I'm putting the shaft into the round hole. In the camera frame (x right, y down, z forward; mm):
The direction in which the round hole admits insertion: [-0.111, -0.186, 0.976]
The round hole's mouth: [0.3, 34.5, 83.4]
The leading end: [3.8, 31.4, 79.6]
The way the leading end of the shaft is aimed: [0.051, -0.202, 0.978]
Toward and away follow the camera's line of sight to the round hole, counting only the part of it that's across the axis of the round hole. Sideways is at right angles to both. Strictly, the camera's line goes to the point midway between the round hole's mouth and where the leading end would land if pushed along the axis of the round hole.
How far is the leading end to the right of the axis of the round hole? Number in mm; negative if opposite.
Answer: +3.9

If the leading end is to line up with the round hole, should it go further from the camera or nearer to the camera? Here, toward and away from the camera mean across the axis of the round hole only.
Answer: Further

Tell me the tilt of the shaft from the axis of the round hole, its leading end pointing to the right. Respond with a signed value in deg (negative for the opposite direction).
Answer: +9
